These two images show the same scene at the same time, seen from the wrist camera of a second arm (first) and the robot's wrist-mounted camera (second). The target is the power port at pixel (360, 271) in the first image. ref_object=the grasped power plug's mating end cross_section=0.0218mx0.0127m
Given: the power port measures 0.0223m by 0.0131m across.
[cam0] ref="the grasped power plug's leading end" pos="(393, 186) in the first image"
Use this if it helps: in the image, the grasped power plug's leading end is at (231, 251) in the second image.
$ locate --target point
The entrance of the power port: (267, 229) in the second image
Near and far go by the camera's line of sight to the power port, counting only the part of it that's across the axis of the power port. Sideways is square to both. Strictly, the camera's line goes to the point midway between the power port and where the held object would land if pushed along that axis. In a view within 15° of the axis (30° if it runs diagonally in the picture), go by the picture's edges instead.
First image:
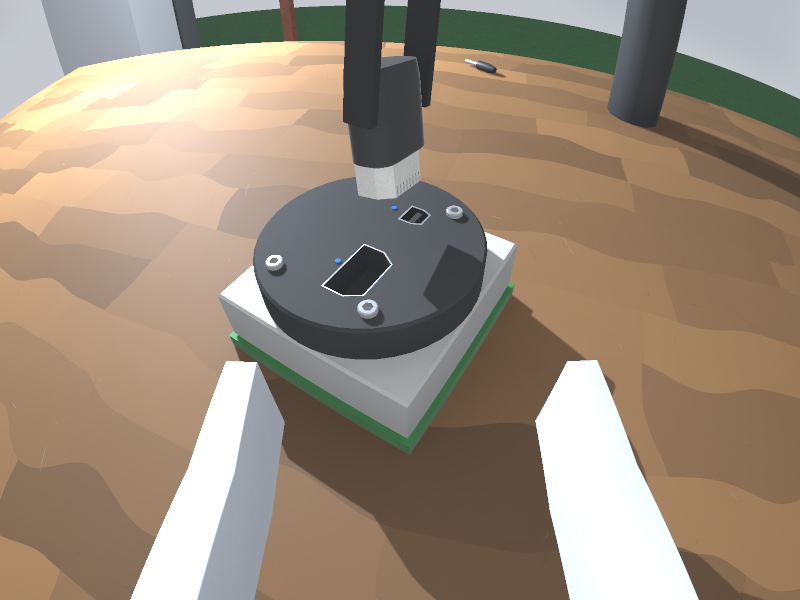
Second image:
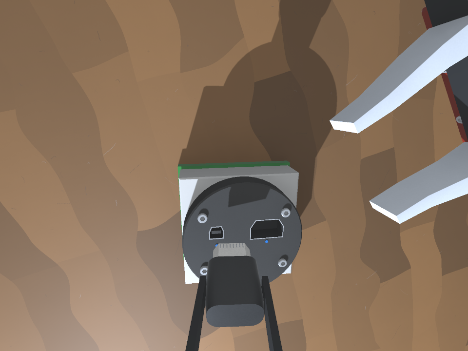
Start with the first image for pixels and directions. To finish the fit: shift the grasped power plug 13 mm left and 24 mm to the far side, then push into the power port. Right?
No. That move goes the wrong way. Tilt the grasped power plug's tail end 3° right and 9° to the near side, pivoting on its leading end. Shift the grasped power plug 13 mm left and 24 mm to the near side. Then guide it straight in.
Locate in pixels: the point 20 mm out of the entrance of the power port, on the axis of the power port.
(355, 222)
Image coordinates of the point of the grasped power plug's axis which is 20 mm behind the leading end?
(387, 130)
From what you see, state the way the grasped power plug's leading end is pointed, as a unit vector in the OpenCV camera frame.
[0.08, 0.77, 0.63]
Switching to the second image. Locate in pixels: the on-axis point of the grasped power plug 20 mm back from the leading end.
(232, 277)
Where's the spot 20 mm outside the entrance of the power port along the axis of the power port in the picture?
(276, 245)
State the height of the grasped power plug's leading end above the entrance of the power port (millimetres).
16
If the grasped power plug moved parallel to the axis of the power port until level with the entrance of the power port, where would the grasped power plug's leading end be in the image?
(228, 237)
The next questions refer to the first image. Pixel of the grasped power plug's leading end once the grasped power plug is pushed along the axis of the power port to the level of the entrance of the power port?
(394, 223)
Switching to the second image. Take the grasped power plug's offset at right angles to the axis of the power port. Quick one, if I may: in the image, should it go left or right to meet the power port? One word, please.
right
